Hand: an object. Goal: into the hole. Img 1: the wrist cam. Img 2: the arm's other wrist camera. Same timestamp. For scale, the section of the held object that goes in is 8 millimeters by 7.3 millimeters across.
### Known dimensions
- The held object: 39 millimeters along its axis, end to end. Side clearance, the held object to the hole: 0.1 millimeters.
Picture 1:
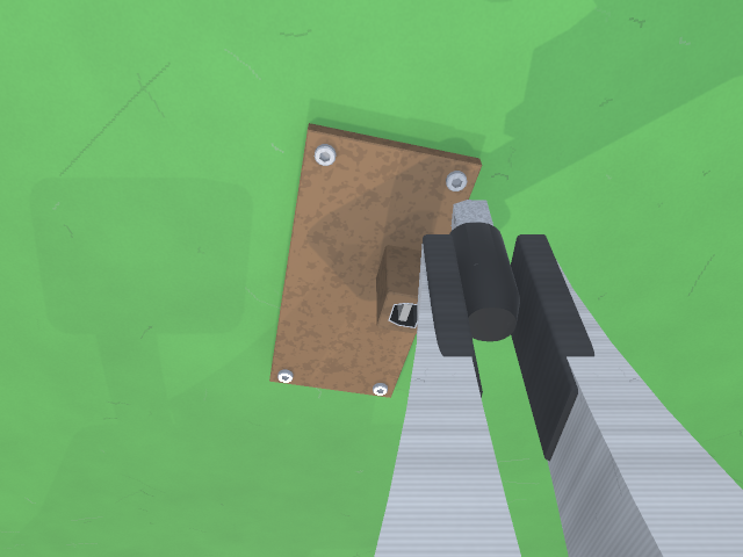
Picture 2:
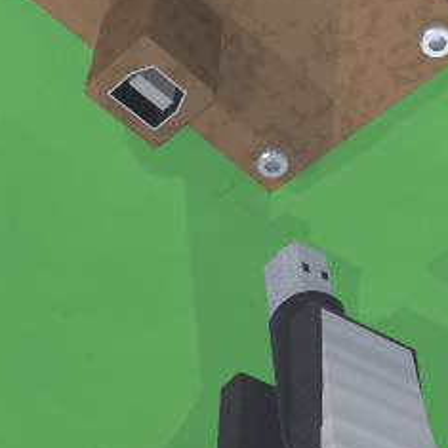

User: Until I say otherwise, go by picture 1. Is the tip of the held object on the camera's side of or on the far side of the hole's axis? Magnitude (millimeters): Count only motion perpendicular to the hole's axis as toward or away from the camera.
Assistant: 30.8 mm to the camera's side
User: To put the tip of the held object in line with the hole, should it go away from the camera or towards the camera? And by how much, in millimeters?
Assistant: 30.8 mm away
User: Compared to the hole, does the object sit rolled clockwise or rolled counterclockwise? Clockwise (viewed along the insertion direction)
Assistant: counterclockwise
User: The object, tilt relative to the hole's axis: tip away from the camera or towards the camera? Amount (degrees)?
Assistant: 4.6° away
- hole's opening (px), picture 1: [405, 314]
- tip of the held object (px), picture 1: [468, 214]
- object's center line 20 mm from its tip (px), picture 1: [478, 263]
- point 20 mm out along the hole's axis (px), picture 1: [409, 371]
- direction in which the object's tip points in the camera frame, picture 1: [0.05, -0.58, 0.81]
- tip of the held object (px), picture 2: [297, 261]
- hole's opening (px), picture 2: [150, 95]
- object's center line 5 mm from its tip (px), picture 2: [300, 283]
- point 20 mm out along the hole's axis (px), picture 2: [135, 187]
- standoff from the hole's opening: 2.3 mm
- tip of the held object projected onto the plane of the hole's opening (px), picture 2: [297, 251]
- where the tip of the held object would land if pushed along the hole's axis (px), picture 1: [466, 209]
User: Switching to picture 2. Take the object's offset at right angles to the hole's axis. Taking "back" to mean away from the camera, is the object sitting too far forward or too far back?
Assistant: too far back
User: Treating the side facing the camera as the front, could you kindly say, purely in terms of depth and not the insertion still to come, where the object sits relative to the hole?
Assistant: Behind it
